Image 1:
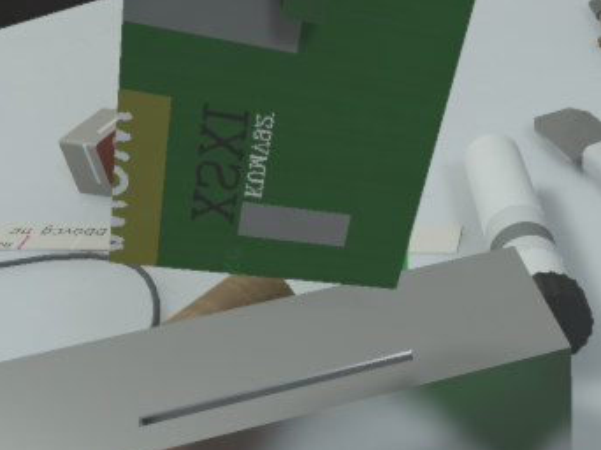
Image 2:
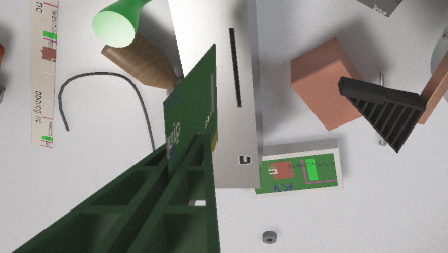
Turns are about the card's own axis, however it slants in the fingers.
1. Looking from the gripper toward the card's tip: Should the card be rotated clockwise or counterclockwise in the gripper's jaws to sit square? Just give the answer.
counterclockwise
